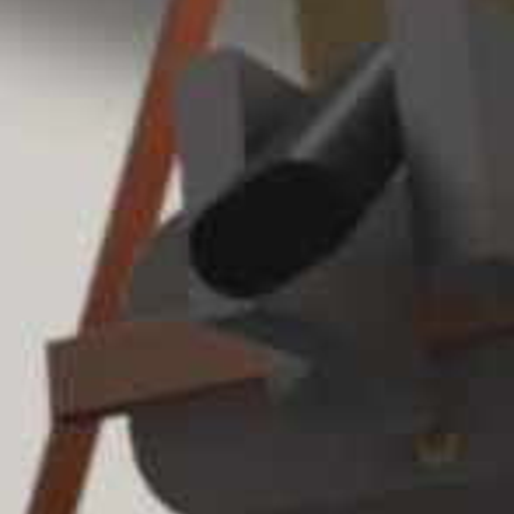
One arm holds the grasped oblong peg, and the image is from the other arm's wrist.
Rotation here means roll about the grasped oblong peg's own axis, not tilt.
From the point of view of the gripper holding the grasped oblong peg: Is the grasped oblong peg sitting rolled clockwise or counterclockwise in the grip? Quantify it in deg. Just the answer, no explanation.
Clockwise, 17°
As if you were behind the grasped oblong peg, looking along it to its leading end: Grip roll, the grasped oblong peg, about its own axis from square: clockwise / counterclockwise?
Clockwise
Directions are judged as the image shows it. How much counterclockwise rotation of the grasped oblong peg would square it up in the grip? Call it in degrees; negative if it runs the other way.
-17
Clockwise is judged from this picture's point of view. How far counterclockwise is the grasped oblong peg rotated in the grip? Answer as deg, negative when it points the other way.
17
